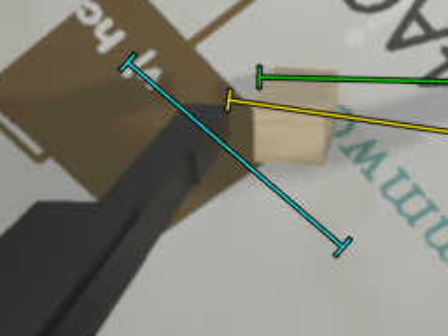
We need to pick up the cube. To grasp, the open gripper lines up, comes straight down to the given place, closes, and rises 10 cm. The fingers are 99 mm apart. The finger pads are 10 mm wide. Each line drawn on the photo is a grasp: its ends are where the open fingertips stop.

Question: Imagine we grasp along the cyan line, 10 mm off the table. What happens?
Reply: The fingers miss it, and close on air.
